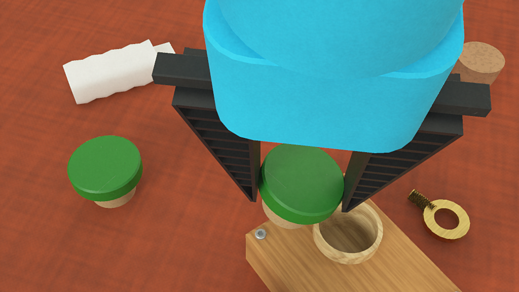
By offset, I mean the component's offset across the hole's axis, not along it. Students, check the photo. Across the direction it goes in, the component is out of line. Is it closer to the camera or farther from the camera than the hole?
Farther

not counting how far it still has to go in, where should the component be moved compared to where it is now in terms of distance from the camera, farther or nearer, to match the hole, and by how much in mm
nearer, 2 mm

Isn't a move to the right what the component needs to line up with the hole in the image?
Yes

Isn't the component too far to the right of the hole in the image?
No

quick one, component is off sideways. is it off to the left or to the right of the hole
to the left

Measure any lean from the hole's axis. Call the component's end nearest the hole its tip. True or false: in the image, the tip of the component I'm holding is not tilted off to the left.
False

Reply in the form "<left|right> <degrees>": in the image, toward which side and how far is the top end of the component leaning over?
right 13

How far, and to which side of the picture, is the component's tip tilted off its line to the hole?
13° to the left
